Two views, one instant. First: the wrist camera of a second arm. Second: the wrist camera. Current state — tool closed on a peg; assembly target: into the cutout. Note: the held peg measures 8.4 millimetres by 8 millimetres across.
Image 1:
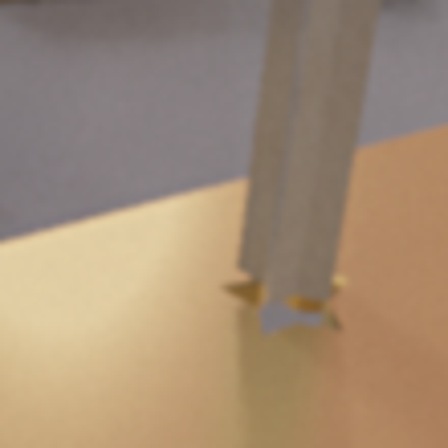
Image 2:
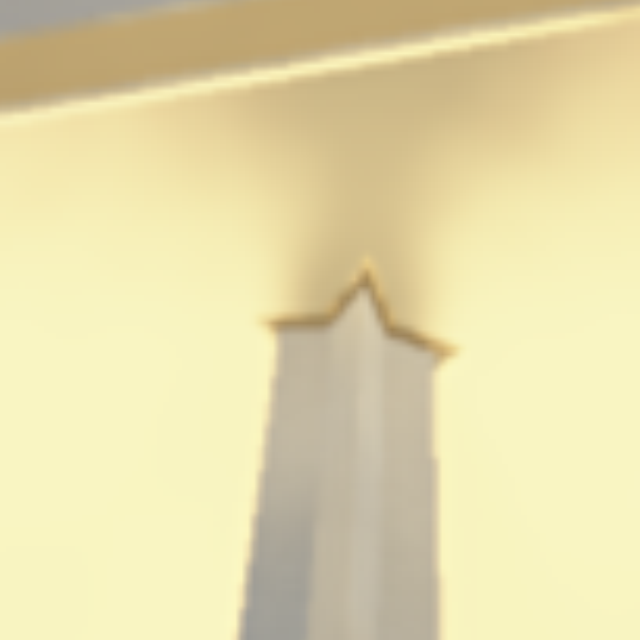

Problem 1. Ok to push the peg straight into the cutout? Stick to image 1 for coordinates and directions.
Yes. It's lined up and straight, so slide it straight in.
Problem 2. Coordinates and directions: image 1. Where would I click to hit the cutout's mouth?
(288, 296)
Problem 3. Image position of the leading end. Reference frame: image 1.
(289, 276)
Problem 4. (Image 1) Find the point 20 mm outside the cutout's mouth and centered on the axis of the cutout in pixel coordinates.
(318, 96)
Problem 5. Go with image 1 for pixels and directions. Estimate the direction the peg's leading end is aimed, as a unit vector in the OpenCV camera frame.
[-0.07, 0.77, 0.64]
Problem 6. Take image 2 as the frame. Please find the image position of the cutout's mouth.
(353, 365)
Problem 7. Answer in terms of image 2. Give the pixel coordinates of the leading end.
(352, 367)
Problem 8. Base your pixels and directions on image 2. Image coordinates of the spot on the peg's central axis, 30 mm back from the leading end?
(342, 558)
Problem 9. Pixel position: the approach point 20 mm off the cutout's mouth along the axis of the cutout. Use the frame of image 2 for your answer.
(346, 481)
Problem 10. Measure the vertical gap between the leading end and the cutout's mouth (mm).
2 mm
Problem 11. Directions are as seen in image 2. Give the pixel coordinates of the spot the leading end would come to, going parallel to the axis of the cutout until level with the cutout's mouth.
(353, 357)
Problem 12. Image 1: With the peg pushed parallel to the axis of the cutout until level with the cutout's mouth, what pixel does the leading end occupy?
(286, 293)
